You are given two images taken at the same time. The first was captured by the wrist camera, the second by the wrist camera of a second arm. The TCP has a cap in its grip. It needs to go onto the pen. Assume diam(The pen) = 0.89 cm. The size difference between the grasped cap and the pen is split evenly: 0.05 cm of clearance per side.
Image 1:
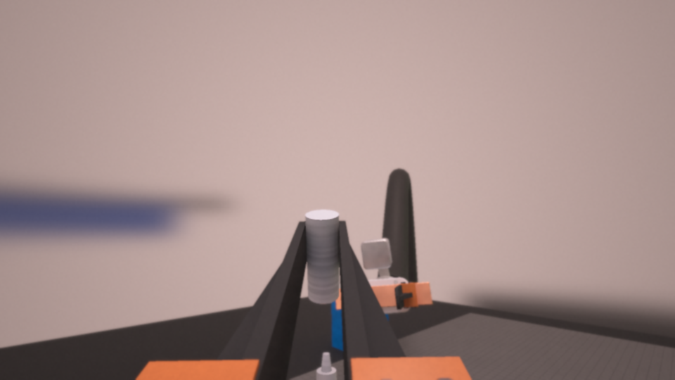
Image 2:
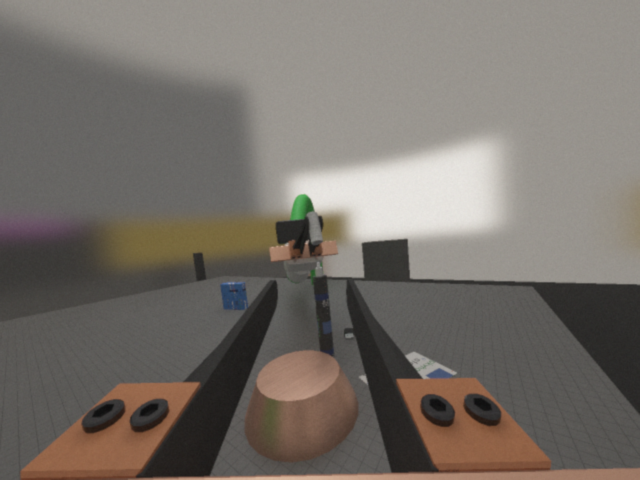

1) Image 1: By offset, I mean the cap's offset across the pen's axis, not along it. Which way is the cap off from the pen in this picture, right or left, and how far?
Left, 0.8 mm

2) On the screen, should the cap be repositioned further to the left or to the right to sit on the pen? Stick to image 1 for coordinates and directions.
It should be repositioned further to the right.
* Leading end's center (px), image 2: [317, 242]
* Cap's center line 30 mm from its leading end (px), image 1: [322, 228]

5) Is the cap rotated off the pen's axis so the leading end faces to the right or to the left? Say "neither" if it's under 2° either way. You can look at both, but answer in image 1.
neither
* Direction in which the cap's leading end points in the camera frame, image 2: [0.18, 0.94, -0.28]
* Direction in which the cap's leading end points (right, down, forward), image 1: [0.01, 0.98, 0.22]
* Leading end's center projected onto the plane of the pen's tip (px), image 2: [319, 262]
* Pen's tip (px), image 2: [318, 262]

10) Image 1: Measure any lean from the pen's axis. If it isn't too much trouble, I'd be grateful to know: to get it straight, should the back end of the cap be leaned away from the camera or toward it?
Away

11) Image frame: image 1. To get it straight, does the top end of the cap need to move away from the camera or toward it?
Away
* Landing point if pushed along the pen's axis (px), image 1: [324, 352]
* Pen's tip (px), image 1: [326, 353]
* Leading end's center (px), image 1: [323, 295]
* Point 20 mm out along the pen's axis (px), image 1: [325, 303]
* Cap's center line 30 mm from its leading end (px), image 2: [312, 219]
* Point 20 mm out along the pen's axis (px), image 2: [316, 245]
